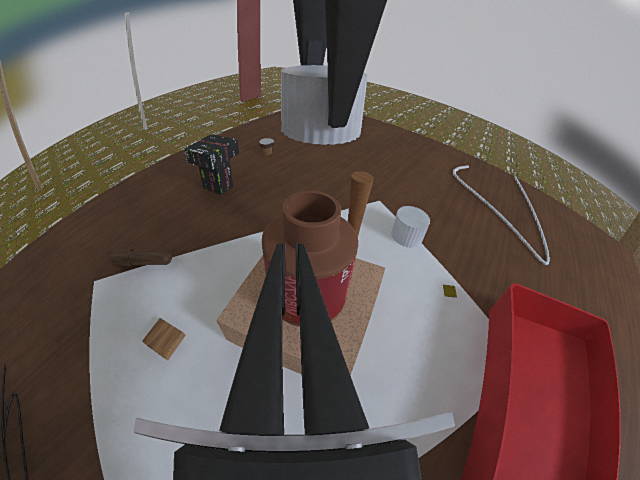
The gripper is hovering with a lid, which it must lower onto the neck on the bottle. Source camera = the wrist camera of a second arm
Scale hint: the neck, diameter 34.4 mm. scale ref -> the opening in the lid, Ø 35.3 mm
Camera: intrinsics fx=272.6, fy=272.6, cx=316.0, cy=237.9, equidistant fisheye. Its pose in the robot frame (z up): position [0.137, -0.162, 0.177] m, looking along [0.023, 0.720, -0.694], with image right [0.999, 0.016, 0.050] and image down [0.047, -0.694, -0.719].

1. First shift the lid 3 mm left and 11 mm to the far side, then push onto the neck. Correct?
Not yet. That move goes the wrong way. Shift the lid 3 mm left and 11 mm to the near side. Then guide it straight on.
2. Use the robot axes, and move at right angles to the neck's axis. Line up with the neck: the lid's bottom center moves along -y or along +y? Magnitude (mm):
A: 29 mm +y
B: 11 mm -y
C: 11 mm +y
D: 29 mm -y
B
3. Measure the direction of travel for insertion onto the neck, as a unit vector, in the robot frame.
[0.00, 0.00, -1.00]
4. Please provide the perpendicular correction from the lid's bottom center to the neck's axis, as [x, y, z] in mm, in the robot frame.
[-2.8, -10.6, 0.0]
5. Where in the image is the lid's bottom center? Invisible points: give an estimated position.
(321, 128)
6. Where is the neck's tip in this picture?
(311, 206)
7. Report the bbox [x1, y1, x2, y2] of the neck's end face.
[282, 190, 340, 225]
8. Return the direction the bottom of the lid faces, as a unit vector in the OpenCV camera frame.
[-0.04, 0.72, 0.69]
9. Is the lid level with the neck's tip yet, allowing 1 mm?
no
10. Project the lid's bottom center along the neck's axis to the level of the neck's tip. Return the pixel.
(316, 196)
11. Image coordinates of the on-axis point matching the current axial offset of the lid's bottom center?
(315, 136)
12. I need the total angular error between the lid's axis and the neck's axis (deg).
1 degree
